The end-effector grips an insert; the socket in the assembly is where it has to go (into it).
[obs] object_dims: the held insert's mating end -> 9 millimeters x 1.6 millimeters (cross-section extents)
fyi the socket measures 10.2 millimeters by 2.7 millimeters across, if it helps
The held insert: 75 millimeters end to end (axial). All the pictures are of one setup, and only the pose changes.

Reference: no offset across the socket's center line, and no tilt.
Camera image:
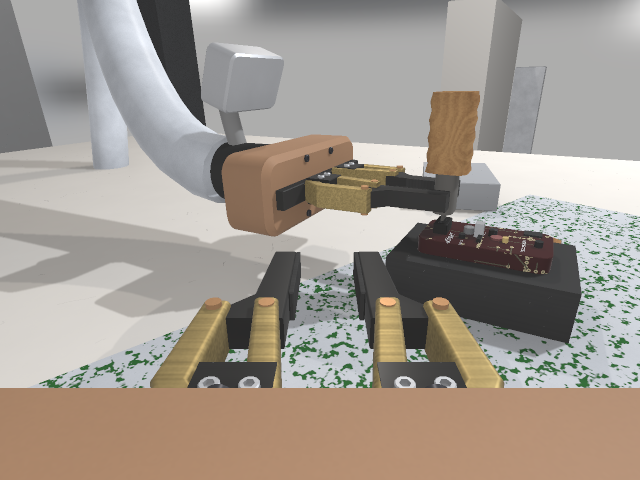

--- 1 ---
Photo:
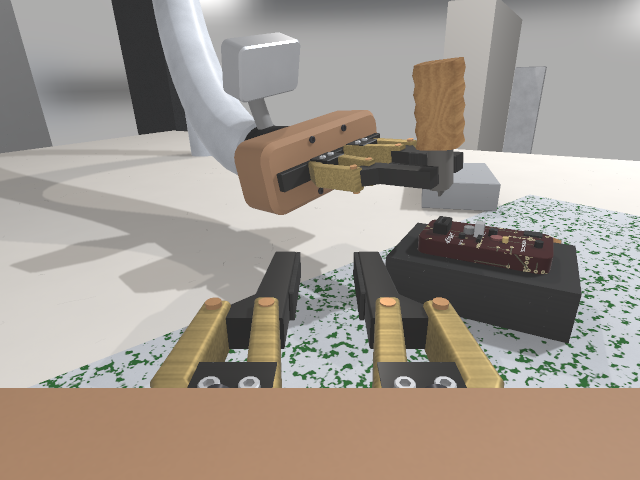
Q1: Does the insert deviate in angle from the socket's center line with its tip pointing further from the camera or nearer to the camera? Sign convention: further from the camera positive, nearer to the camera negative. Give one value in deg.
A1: 6
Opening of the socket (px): (443, 220)
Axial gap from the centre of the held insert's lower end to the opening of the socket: 17 mm

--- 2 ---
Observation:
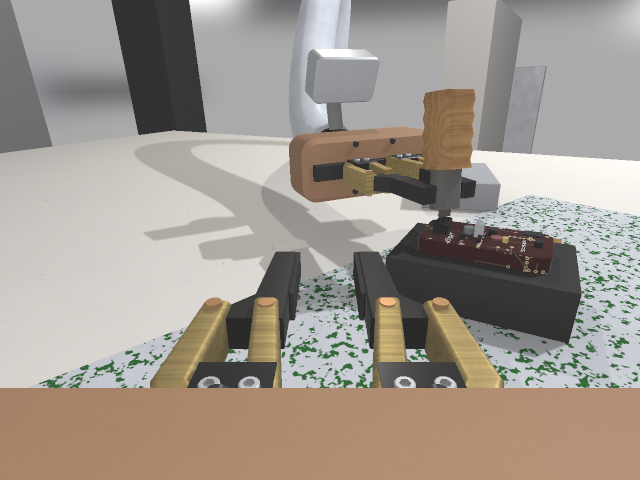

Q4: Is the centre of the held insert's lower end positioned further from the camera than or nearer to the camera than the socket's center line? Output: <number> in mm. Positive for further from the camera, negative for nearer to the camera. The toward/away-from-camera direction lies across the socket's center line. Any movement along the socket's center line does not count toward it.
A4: 3

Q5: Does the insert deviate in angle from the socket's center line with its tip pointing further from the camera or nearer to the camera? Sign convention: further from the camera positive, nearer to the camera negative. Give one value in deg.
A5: -7
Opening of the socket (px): (443, 220)
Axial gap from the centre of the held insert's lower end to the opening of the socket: 1 mm

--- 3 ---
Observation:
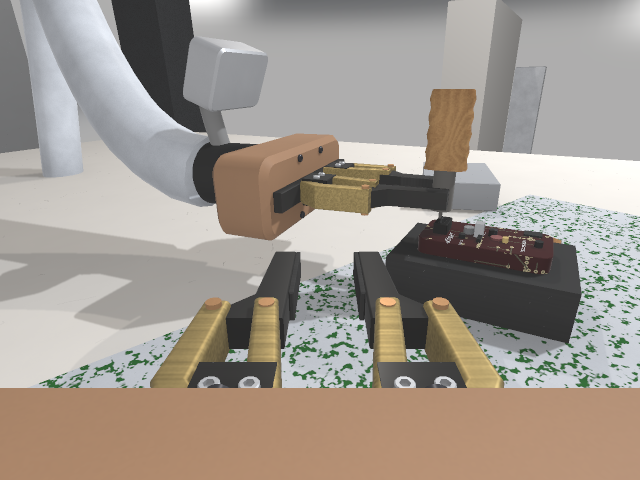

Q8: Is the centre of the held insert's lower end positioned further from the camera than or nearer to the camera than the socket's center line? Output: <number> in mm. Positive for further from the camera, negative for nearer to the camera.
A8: 0

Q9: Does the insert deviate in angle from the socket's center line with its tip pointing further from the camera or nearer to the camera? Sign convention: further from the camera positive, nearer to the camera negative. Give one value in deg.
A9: -4
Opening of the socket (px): (443, 220)
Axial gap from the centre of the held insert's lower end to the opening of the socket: 2 mm

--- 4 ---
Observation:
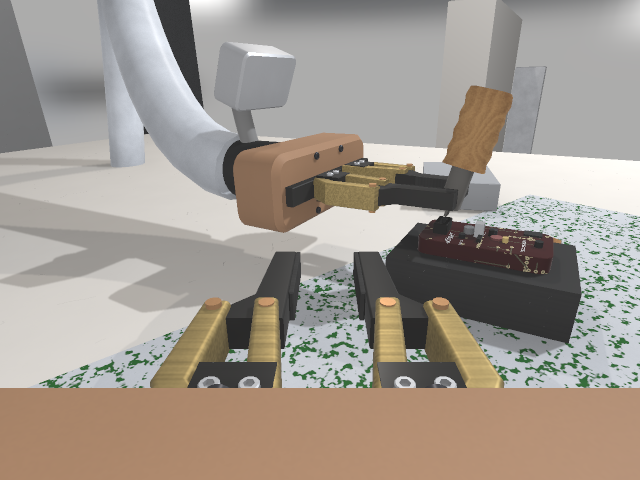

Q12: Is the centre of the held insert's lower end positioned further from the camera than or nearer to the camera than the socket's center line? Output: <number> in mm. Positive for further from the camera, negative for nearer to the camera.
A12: 1

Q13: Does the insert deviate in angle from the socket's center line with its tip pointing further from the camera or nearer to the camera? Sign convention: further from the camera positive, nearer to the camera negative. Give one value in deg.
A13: -8
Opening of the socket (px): (443, 220)
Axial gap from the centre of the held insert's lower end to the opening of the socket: 3 mm

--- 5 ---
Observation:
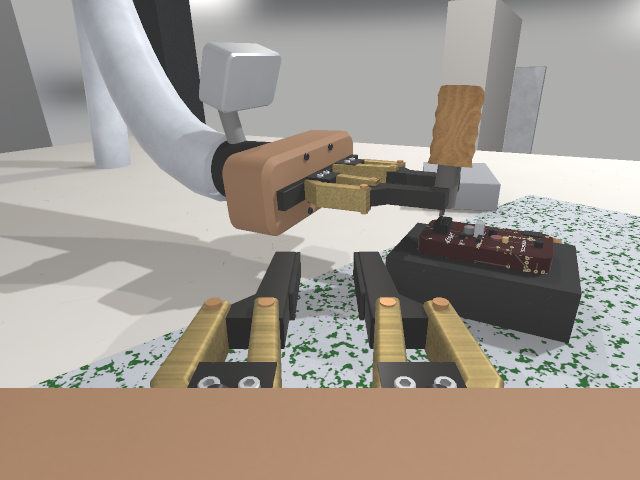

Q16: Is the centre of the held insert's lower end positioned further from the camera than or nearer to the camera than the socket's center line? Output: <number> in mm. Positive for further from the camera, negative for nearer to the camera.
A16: -1

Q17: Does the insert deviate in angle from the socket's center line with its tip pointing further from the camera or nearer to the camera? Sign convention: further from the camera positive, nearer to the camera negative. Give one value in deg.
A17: -11
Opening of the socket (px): (443, 220)
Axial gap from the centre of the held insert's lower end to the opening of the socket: 3 mm

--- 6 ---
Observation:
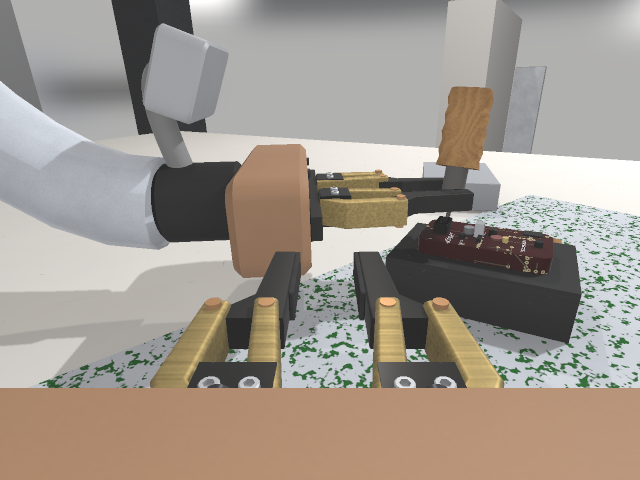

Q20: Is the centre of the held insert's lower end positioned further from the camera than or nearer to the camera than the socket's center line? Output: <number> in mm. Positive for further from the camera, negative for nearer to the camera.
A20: 0

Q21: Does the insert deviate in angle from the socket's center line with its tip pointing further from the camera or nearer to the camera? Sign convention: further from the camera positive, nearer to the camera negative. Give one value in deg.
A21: -13
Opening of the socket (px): (443, 220)
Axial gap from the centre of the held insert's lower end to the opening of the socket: 3 mm

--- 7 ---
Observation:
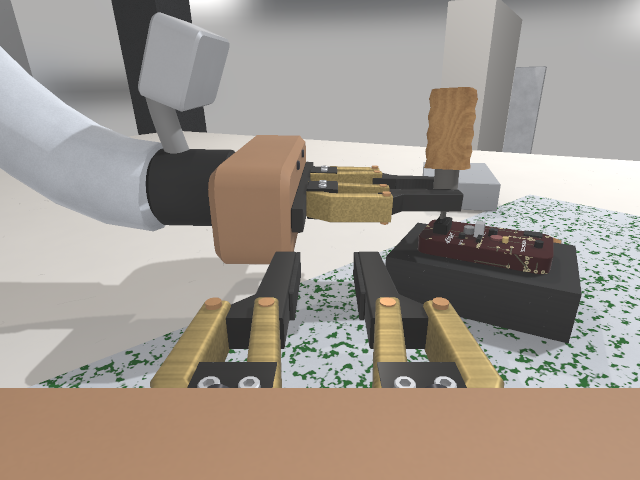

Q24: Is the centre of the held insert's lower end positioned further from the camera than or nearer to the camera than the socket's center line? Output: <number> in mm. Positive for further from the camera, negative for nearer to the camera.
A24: -2

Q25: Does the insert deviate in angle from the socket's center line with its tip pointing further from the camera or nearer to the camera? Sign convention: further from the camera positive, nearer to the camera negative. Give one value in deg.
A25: -8
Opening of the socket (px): (443, 220)
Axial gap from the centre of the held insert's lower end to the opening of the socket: 2 mm
